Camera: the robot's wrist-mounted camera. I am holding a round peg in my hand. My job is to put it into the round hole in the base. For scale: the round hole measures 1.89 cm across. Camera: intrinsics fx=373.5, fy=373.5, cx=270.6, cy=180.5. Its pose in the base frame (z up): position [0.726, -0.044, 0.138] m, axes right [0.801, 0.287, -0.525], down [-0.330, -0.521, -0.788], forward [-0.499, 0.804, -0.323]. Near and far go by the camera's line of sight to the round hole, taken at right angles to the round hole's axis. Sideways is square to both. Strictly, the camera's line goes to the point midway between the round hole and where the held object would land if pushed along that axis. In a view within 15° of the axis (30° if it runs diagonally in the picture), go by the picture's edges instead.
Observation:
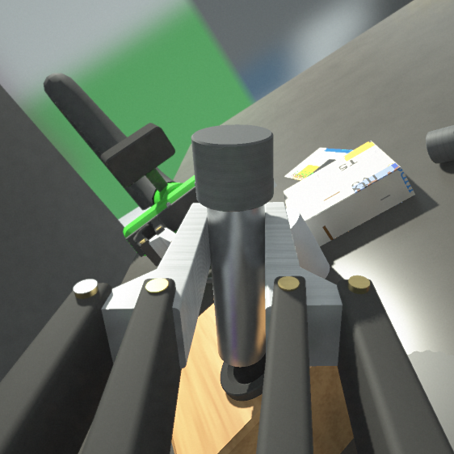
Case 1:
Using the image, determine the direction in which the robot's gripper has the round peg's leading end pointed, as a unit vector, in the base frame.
[-0.48, -0.19, -0.85]
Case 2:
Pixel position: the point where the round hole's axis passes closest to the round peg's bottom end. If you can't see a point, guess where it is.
(238, 341)
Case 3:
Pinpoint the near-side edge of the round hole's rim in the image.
(262, 370)
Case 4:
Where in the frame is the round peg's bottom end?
(242, 346)
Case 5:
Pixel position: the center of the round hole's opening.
(251, 357)
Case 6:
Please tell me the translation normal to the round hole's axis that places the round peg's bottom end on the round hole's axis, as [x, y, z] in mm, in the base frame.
[-3.3, 2.5, 0.0]
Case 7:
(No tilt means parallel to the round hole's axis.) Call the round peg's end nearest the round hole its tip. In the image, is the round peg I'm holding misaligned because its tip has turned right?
No
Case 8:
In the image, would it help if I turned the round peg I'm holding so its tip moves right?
Yes
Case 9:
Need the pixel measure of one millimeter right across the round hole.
2.8
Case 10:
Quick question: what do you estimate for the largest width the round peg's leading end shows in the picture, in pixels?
49
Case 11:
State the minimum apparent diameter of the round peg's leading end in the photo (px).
38
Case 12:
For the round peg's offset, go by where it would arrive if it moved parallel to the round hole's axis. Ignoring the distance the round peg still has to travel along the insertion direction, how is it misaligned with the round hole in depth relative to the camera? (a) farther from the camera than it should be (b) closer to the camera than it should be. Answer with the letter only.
b
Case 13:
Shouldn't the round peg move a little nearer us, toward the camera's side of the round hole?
No
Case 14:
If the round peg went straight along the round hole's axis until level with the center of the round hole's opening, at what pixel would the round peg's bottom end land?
(256, 362)
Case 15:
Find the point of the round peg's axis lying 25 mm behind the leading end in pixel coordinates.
(239, 290)
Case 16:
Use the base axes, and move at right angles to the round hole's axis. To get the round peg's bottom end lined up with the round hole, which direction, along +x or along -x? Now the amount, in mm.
3.3 mm -x
